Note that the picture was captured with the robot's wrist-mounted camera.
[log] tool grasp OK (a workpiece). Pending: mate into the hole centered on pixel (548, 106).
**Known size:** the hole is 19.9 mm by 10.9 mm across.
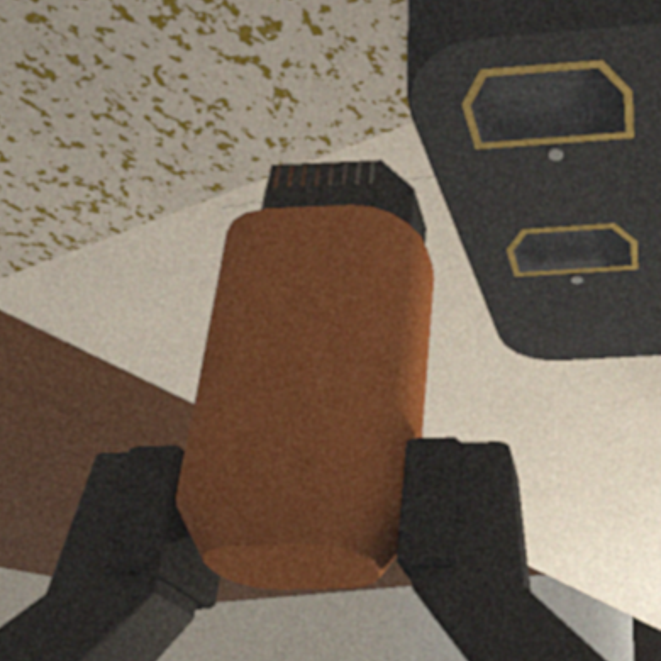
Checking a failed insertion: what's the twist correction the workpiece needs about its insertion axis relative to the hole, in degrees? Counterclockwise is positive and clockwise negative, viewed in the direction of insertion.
2°
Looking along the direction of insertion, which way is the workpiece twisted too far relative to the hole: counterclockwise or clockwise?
clockwise
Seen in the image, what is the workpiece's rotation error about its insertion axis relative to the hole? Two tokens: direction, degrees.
clockwise 2
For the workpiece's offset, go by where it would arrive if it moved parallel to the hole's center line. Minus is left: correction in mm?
26.1 mm
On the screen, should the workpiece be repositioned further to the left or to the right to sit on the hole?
It should be repositioned further to the right.
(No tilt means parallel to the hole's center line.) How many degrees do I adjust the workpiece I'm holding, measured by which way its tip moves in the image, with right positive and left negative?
-3°
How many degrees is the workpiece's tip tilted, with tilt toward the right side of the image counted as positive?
3°
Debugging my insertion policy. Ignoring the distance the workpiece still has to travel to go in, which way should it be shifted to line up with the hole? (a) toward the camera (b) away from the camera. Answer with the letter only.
a
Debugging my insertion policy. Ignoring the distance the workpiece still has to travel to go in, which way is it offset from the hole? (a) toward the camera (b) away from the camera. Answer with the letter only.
b
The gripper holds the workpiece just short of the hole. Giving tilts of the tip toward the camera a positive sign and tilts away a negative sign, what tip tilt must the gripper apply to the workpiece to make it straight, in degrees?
+11°
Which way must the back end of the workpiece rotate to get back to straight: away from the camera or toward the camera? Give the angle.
Away from the camera, 11°
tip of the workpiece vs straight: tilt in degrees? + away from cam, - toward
+11°
